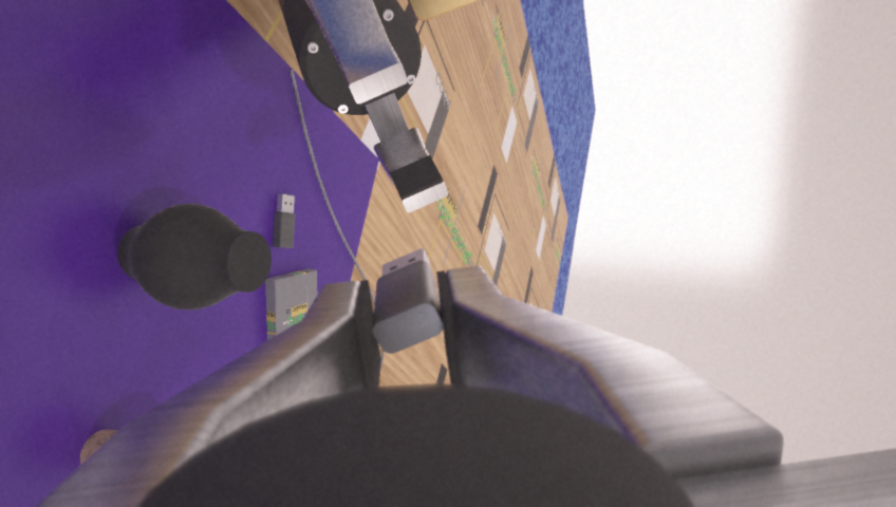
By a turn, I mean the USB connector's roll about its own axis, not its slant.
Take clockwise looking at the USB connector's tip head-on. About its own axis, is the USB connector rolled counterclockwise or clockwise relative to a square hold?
Clockwise
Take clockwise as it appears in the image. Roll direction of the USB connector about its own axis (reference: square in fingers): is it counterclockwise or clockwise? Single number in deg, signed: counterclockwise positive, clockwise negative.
17
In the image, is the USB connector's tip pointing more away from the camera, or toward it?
Away
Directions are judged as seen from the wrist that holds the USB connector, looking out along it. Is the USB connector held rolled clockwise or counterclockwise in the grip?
Counterclockwise
